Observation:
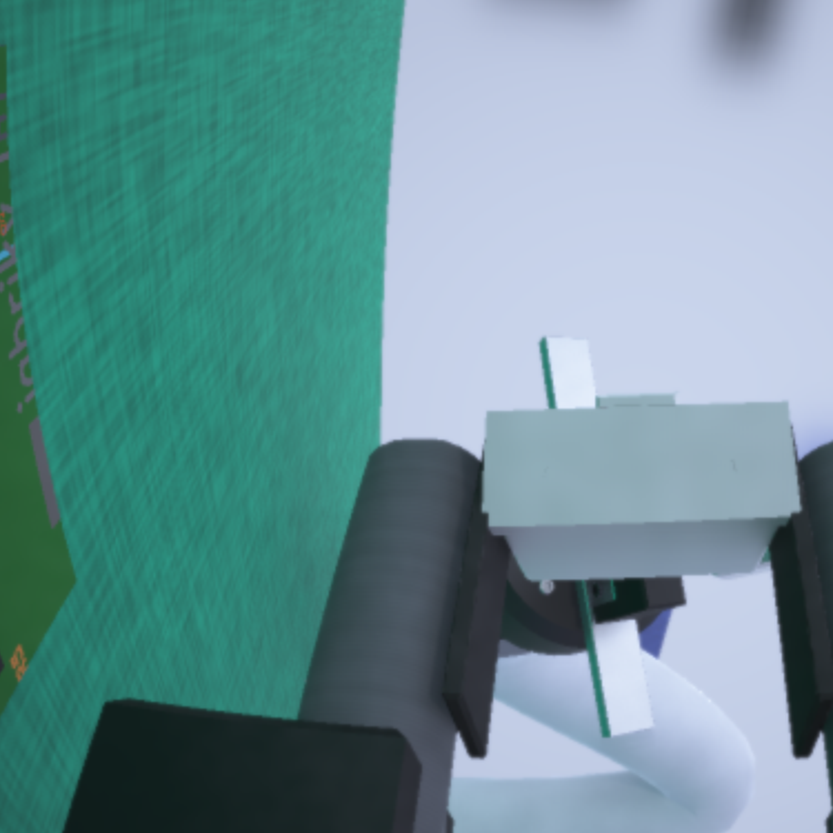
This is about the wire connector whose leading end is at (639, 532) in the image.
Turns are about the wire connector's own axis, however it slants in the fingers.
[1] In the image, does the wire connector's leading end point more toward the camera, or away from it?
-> Away
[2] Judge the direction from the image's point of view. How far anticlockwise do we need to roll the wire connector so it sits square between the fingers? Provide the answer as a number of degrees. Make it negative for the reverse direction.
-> -2.1
